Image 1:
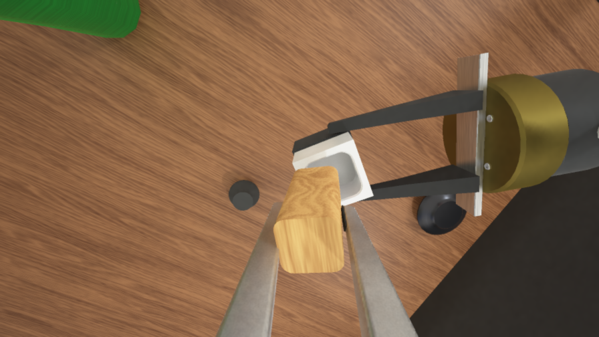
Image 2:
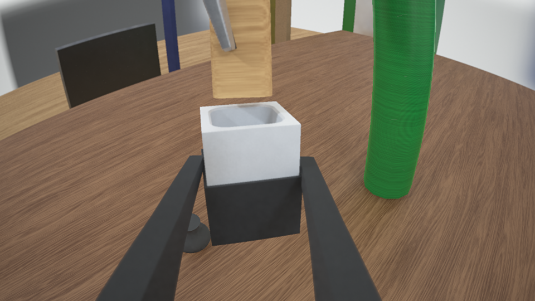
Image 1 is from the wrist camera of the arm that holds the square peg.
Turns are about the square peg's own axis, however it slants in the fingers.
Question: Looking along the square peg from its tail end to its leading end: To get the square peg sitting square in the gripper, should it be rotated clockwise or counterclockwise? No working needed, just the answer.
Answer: clockwise

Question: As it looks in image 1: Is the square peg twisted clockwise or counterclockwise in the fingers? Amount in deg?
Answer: counterclockwise, 12°

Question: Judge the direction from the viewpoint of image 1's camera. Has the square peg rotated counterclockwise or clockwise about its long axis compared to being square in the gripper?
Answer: counterclockwise
